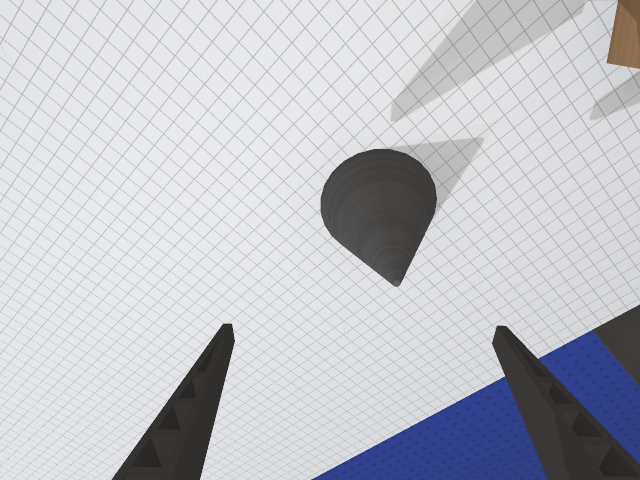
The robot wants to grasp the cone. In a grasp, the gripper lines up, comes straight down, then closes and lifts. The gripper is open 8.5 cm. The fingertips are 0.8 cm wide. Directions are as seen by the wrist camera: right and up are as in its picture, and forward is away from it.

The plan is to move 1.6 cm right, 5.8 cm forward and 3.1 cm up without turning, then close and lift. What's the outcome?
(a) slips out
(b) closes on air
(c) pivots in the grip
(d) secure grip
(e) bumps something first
d

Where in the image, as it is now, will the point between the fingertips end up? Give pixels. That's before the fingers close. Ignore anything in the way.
[382, 238]

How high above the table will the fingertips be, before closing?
3.2 cm
